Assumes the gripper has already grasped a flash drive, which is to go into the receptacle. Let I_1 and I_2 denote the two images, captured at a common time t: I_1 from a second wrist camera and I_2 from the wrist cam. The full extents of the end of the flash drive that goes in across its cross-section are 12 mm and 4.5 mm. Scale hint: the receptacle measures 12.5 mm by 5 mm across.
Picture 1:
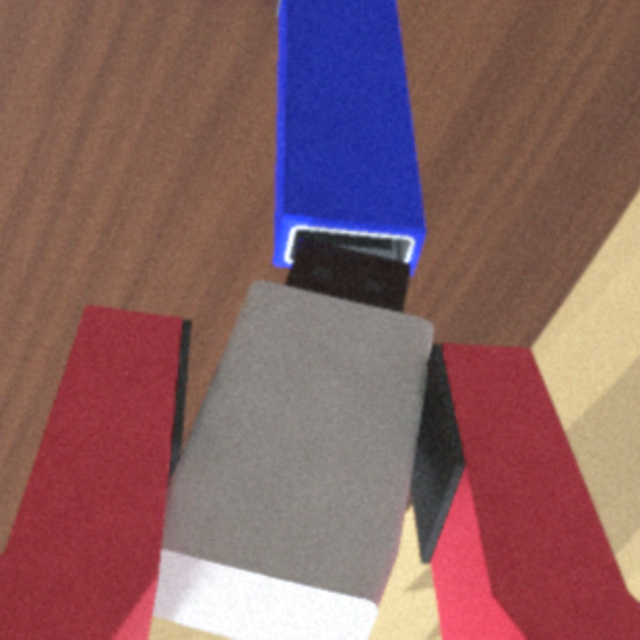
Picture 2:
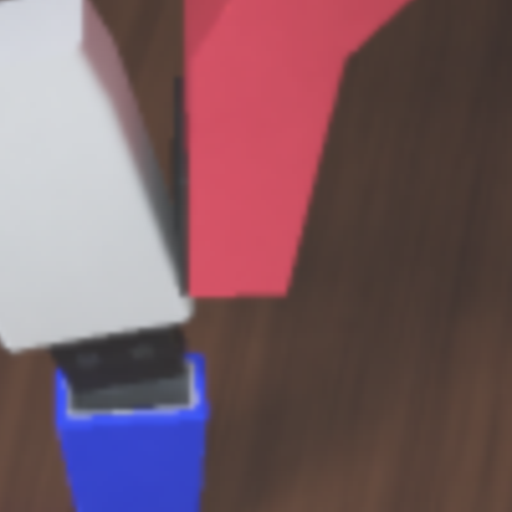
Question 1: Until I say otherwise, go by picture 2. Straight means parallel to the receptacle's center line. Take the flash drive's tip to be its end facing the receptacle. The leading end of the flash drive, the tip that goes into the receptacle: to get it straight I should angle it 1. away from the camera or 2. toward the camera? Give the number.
1
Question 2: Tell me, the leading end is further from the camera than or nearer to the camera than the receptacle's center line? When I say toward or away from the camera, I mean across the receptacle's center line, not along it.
further
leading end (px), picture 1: (352, 266)
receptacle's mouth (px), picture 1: (349, 250)
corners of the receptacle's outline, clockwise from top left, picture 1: (295, 227), (411, 239), (401, 271), (288, 260)
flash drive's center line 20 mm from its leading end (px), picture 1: (321, 383)
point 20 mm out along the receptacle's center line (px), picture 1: (355, 396)
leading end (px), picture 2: (129, 368)
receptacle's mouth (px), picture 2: (130, 388)
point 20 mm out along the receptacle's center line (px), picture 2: (124, 305)
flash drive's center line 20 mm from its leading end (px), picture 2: (74, 252)
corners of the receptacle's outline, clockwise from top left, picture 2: (68, 371), (190, 363), (192, 406), (70, 414)
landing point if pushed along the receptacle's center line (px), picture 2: (130, 380)
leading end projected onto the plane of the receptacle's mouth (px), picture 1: (351, 244)
